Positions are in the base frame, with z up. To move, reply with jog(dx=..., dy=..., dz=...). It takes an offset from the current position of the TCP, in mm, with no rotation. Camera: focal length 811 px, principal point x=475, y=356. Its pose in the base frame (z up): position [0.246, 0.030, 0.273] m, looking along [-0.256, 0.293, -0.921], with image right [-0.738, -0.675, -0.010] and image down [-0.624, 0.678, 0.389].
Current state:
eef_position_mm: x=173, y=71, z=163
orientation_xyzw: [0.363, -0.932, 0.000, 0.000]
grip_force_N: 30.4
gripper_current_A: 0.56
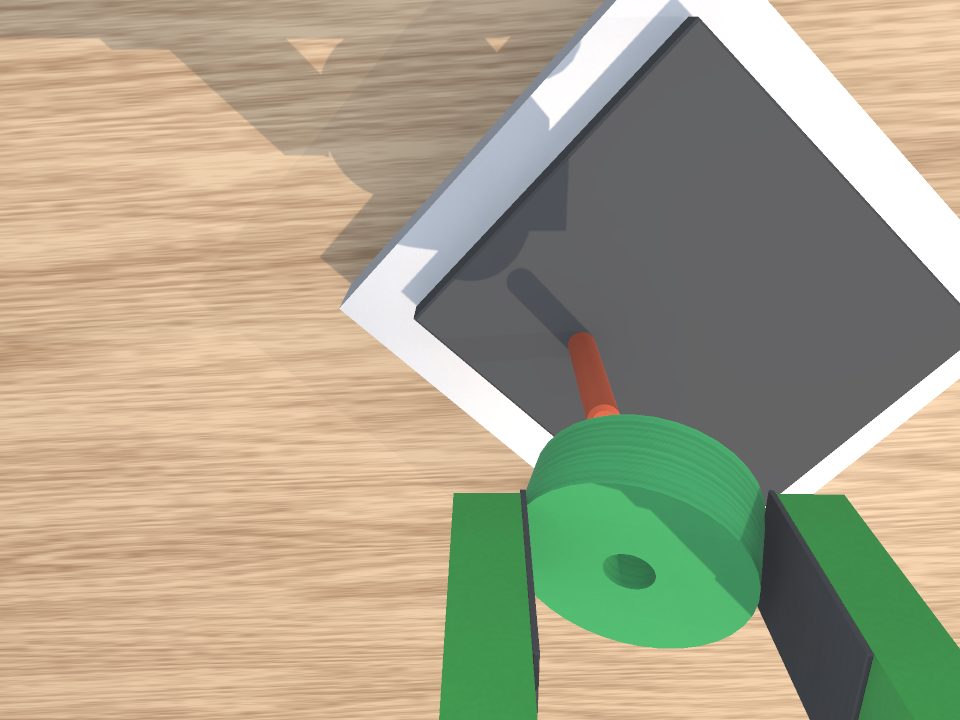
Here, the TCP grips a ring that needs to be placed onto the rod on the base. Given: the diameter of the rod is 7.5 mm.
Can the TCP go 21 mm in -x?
jog(dx=-21, dy=0, dz=0)

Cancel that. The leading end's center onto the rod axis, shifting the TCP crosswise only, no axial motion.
jog(dx=-3, dy=5, dz=0)
